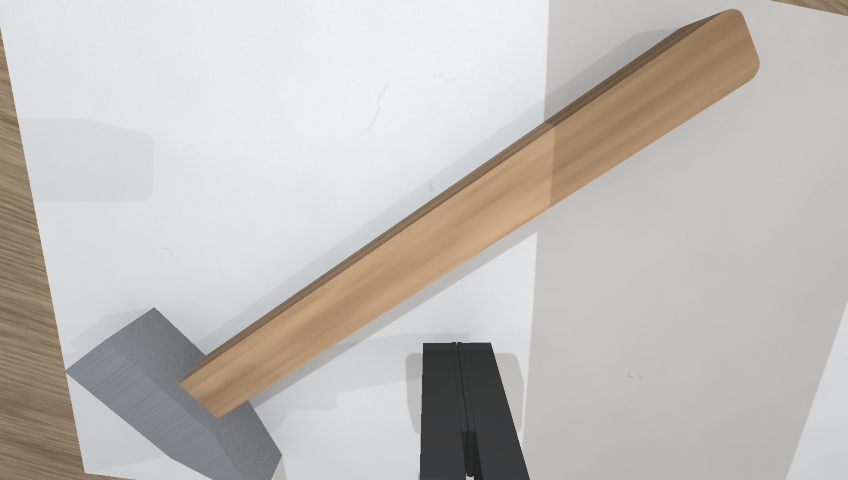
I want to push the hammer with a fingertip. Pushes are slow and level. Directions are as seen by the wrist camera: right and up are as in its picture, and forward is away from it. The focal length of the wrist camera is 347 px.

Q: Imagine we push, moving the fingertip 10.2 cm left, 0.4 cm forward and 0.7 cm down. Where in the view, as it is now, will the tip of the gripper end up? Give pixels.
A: (204, 373)

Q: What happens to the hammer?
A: It slides, and turns counterclockwise by about 35° (seen from above).

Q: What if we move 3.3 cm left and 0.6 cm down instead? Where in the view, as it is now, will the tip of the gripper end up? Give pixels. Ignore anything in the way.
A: (373, 374)

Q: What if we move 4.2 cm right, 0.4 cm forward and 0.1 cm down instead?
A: (557, 359)
